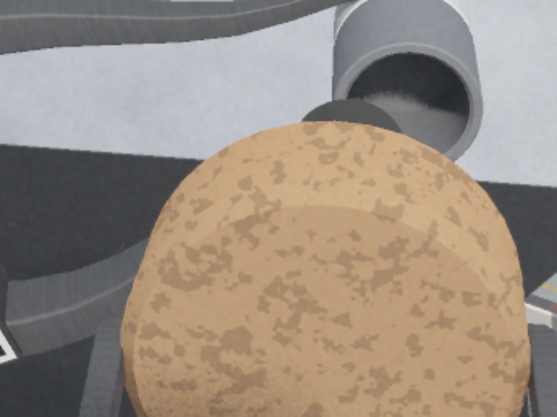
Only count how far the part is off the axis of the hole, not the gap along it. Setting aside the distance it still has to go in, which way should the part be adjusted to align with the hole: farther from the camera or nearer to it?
Farther
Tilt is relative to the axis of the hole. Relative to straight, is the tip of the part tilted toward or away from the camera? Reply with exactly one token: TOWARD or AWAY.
AWAY
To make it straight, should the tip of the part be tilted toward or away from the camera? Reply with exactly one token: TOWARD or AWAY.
TOWARD
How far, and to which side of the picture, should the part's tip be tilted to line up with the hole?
2° to the left
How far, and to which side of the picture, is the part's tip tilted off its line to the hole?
2° to the right
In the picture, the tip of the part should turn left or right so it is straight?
left
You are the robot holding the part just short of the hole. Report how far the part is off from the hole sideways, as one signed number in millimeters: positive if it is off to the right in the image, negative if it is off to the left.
-10 mm
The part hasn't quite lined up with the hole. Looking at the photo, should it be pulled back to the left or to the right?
It should be pulled back to the right.
